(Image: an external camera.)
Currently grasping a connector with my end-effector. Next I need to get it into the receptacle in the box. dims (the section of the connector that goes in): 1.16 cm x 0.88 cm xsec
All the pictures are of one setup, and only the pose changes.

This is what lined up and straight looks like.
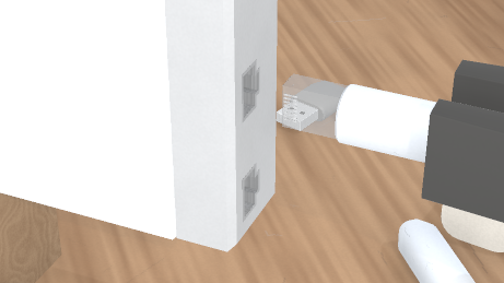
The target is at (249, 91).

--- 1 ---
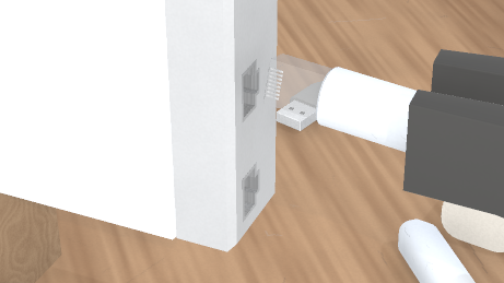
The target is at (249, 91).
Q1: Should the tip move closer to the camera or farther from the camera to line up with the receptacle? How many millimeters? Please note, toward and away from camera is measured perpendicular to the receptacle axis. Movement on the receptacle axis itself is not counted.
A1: 2 mm farther
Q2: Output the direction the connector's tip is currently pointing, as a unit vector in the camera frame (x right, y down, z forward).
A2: [-0.90, -0.31, 0.31]

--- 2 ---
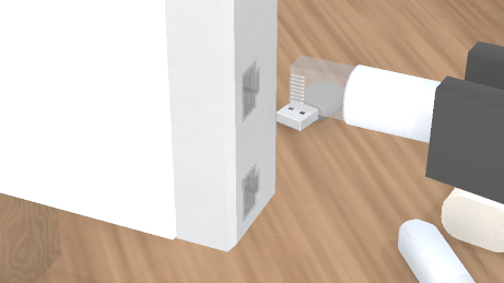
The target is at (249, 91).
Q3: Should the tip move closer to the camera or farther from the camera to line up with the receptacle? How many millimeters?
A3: 3 mm farther
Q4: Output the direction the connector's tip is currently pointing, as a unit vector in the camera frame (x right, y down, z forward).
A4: [-0.93, -0.23, 0.28]

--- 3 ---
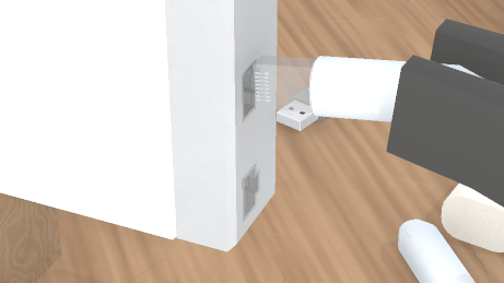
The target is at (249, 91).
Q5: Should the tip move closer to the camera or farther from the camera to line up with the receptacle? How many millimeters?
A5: 2 mm farther
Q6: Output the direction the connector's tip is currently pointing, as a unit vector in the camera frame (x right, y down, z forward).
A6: [-0.96, -0.09, 0.25]

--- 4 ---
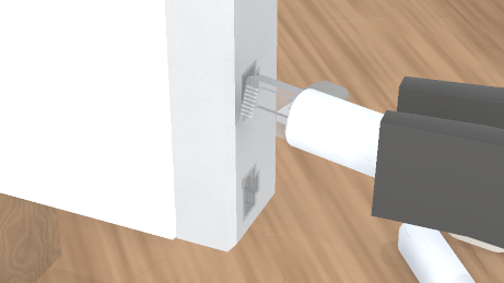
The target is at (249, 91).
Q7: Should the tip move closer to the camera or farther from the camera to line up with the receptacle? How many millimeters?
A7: 2 mm farther
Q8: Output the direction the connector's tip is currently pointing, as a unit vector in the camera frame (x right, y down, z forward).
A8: [-0.84, -0.33, 0.42]

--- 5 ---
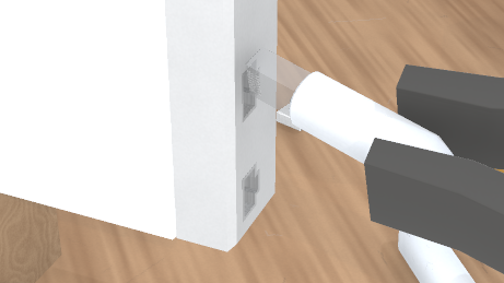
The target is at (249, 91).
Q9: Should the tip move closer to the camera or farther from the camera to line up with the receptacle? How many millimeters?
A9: 4 mm farther
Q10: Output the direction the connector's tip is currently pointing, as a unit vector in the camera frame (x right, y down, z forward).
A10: [-0.81, -0.47, 0.35]

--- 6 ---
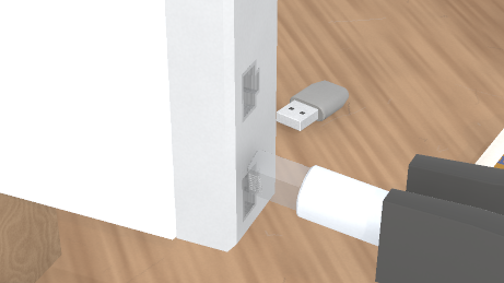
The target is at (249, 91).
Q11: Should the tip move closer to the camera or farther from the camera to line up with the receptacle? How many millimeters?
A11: 13 mm closer
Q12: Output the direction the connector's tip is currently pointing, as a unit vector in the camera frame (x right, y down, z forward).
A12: [-0.92, -0.34, 0.20]

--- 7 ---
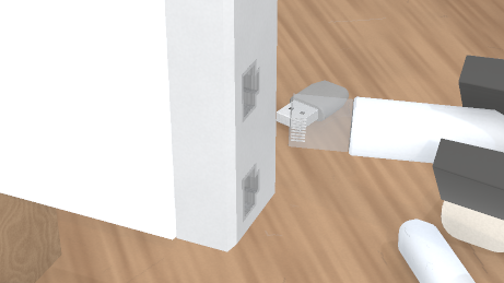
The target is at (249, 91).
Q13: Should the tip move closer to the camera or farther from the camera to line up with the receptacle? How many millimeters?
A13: 1 mm farther
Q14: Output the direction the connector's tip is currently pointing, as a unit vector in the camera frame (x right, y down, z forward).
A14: [-1.00, -0.10, 0.00]
